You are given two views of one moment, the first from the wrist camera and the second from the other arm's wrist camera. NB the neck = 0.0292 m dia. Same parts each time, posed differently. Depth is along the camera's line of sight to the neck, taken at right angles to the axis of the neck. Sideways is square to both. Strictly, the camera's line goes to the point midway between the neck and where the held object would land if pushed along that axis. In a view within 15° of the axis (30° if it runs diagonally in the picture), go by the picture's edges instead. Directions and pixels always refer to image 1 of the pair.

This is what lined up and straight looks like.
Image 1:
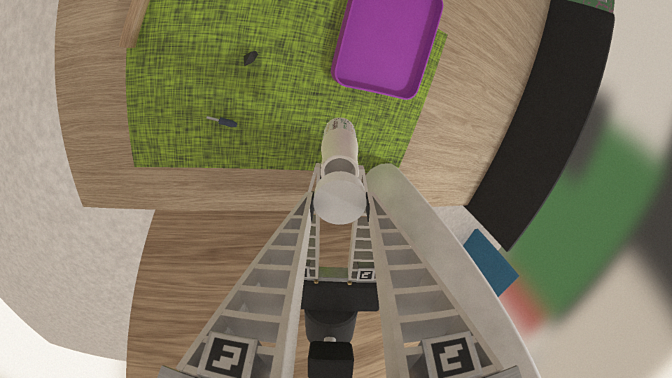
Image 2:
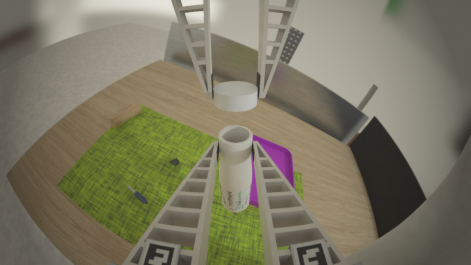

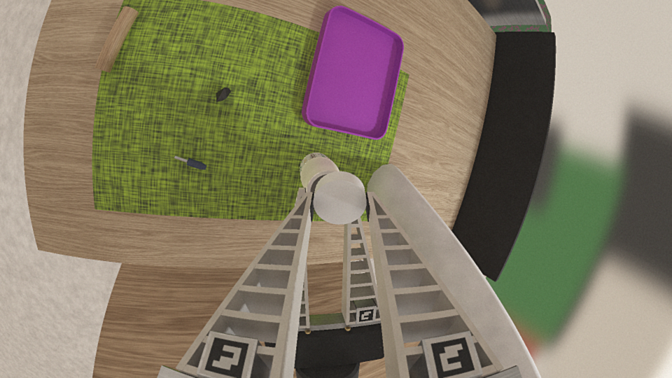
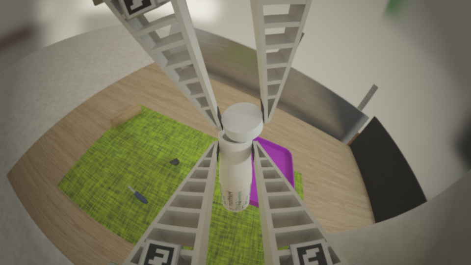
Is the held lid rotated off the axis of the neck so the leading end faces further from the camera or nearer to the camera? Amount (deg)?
nearer, 10°
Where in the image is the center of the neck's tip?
(328, 191)
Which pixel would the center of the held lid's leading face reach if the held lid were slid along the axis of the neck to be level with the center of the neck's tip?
(337, 190)

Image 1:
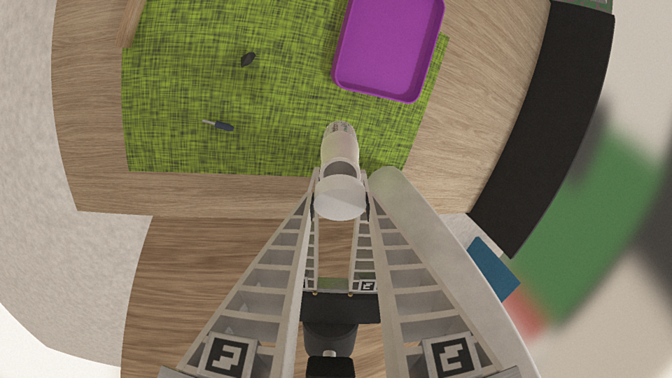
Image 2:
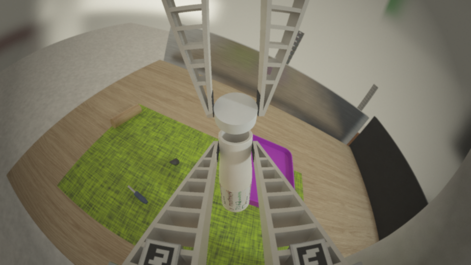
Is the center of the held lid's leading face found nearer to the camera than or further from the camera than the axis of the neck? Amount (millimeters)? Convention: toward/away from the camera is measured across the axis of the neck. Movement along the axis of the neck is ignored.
further, 2.1 mm
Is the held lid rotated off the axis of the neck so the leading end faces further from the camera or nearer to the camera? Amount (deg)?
nearer, 21°
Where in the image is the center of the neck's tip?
(340, 176)
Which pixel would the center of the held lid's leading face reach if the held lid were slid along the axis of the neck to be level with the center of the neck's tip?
(339, 179)

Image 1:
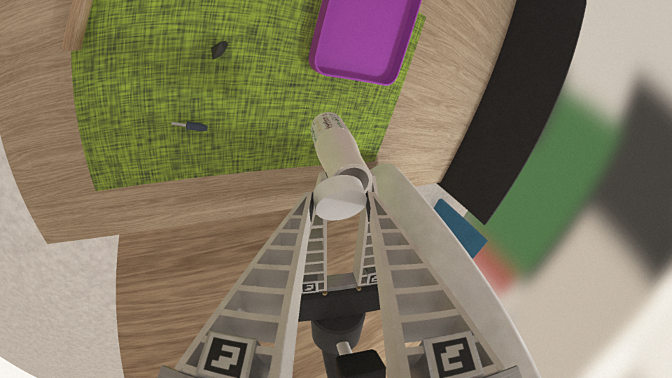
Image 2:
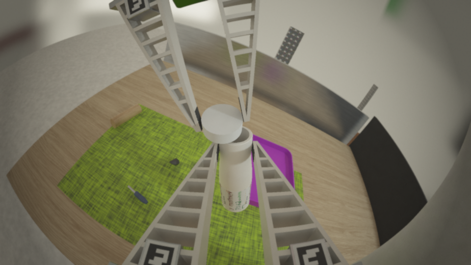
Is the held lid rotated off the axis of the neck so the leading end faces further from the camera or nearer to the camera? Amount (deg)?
nearer, 17°
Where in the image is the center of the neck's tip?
(351, 183)
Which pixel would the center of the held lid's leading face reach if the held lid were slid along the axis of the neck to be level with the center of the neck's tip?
(335, 185)
